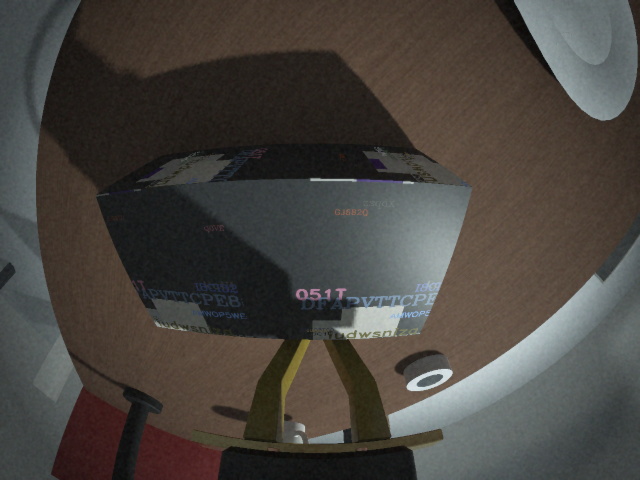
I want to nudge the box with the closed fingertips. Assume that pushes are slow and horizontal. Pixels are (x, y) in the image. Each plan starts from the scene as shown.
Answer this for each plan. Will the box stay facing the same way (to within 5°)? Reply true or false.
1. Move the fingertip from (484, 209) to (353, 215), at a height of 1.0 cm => true
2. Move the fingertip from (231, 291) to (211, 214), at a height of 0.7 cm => false
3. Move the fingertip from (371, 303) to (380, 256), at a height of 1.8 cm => false
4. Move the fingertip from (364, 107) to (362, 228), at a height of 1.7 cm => false
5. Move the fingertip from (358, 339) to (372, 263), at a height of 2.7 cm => false
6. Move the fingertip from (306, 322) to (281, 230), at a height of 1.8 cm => true
